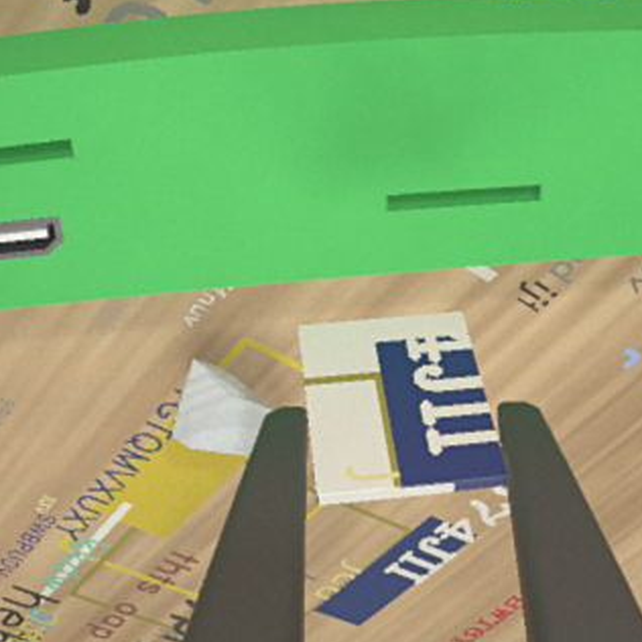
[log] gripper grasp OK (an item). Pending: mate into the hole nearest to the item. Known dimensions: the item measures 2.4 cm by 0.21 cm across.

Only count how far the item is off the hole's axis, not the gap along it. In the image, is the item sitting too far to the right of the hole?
No
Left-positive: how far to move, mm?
-17.3 mm
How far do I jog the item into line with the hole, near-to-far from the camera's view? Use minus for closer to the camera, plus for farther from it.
-1.6 mm
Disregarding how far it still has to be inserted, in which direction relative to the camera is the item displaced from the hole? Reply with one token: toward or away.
away
